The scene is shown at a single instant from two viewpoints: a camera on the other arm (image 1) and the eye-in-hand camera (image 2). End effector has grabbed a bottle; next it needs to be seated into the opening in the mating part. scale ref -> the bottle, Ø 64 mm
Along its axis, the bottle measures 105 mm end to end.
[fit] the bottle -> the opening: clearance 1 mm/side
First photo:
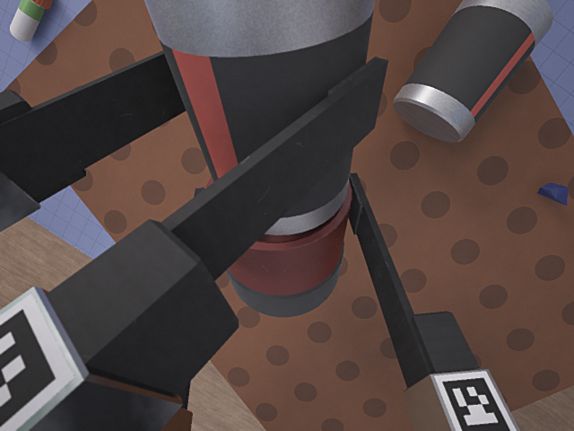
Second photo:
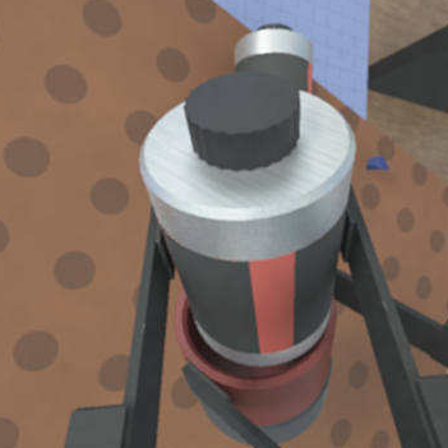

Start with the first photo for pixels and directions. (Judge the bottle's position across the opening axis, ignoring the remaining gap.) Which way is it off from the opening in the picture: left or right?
Right

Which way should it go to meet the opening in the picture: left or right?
Left

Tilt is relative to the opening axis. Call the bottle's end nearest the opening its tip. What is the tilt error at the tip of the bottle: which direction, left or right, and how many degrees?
Right, 2°

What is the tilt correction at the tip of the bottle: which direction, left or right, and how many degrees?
Left, 2°

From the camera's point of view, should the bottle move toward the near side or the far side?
Toward the far side.
